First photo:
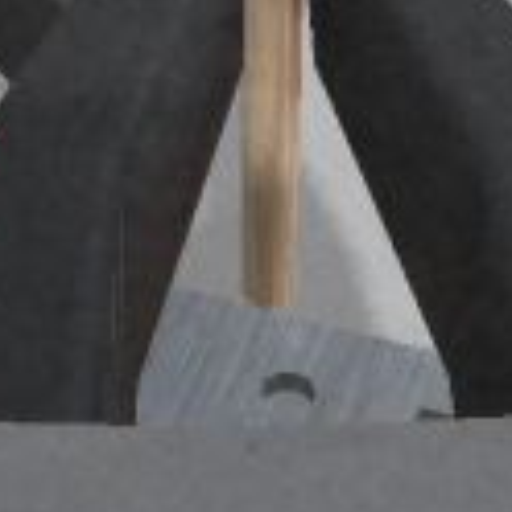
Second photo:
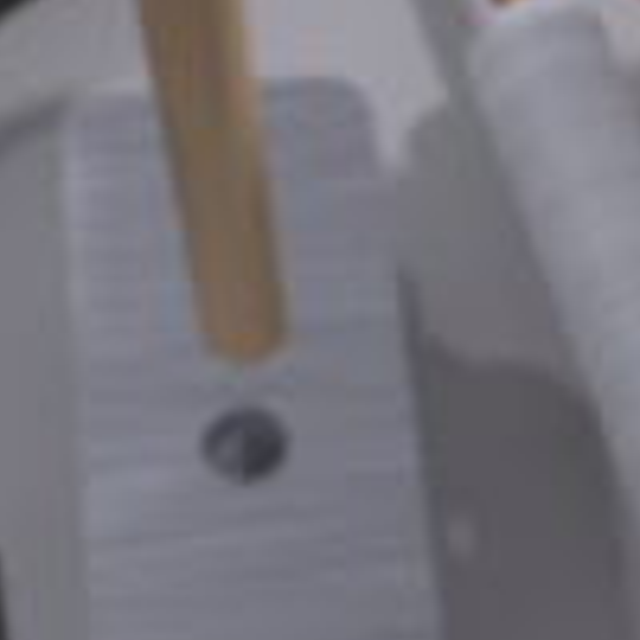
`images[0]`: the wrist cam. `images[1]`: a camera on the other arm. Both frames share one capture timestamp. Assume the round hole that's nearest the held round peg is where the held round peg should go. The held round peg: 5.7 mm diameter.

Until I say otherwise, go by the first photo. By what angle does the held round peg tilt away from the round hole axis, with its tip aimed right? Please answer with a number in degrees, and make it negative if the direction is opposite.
0

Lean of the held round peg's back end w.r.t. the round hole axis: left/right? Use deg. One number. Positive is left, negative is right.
0
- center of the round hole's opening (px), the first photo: (287, 392)
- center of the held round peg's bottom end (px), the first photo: (268, 290)
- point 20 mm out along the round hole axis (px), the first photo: (292, 279)
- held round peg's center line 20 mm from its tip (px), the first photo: (270, 156)
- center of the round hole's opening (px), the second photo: (245, 444)
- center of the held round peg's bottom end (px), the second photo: (243, 329)
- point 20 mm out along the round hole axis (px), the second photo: (218, 291)
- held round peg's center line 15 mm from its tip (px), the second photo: (221, 191)
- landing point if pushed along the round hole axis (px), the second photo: (267, 469)
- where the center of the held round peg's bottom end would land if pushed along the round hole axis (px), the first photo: (265, 395)

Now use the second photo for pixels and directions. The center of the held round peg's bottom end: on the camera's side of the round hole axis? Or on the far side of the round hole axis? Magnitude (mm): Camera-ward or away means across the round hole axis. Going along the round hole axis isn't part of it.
2.4 mm to the camera's side
